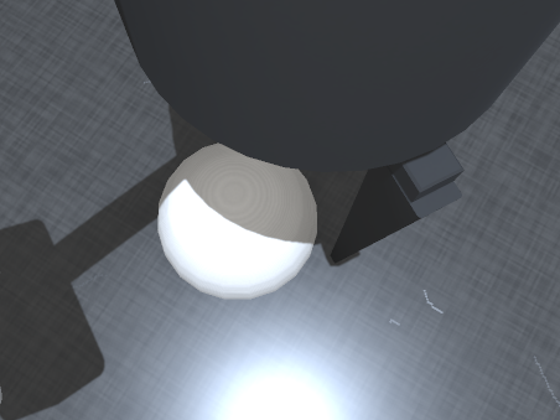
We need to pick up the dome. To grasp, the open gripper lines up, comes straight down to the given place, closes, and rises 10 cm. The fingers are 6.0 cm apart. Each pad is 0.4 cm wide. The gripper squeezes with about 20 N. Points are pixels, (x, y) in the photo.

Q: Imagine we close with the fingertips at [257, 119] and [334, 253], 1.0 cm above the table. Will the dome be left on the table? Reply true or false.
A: true
